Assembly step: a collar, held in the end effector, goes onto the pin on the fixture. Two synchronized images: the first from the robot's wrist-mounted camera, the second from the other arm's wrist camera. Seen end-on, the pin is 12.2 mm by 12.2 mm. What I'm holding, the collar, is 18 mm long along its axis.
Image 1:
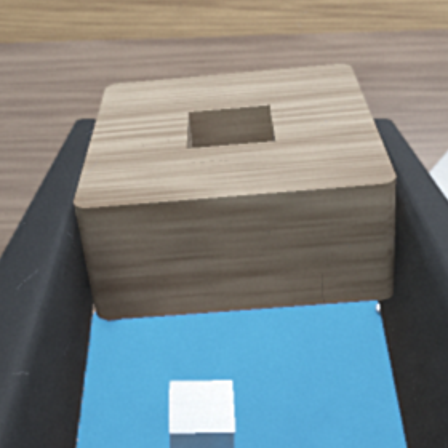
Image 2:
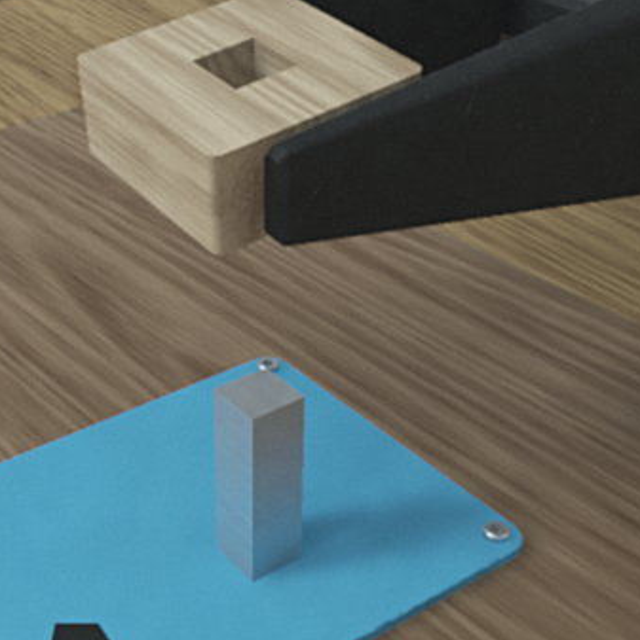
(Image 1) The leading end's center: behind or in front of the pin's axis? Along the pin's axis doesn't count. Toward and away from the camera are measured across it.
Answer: in front

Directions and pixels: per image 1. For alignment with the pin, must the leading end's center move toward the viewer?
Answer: no

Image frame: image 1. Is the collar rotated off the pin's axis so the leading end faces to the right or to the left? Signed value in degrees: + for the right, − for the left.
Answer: 6

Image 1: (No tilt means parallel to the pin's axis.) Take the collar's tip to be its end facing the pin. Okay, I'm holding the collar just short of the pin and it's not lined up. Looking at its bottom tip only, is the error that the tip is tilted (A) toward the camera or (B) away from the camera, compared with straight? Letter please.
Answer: A

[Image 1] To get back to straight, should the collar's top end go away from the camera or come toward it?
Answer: Toward

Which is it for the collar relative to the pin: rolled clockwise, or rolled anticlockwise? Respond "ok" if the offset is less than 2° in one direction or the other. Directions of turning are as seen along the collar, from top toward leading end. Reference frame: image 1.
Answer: ok
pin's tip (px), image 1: [201, 406]
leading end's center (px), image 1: [239, 230]
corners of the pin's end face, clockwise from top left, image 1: [170, 381], [231, 380], [234, 431], [169, 432]
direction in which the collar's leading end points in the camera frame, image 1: [0.10, 0.87, 0.48]
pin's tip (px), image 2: [259, 392]
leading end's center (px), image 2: [249, 158]
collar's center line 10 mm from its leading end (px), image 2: [246, 107]
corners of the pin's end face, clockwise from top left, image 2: [213, 388], [265, 367], [305, 396], [252, 419]
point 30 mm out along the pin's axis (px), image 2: [259, 252]
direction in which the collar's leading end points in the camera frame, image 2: [0.07, 0.77, 0.64]
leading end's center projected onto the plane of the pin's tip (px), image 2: [249, 374]
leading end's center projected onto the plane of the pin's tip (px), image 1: [233, 415]

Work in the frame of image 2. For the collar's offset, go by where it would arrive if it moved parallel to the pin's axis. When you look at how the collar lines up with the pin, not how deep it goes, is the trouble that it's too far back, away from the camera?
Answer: Yes

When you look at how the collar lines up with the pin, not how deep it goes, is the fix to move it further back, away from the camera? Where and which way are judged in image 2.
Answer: No

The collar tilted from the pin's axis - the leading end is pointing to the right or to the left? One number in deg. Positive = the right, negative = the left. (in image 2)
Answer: 2
